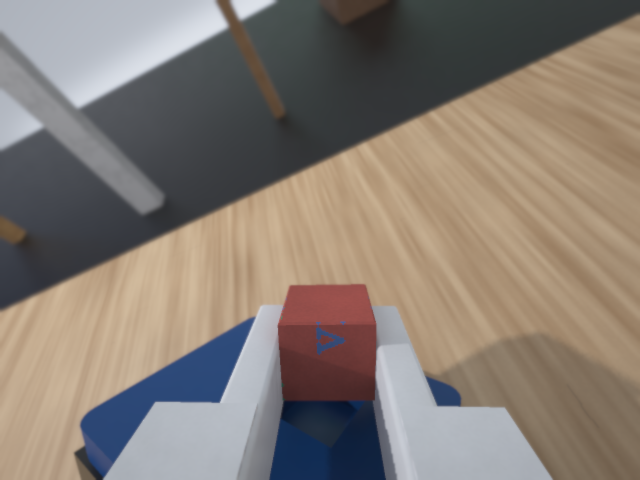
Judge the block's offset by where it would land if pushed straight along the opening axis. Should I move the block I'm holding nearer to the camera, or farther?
I should move it farther.
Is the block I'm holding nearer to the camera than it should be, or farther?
It's nearer than it should be.
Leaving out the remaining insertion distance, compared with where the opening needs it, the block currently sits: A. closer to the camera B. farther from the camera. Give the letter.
A
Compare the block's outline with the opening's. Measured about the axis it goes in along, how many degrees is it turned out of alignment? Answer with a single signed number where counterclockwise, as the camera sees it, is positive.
+33 degrees
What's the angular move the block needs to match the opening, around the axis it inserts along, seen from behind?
33 degrees clockwise
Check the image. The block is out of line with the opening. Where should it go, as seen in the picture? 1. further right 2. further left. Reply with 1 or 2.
2
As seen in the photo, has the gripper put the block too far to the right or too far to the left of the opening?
It has put it too far to the right.
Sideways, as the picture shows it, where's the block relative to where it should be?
Too far right
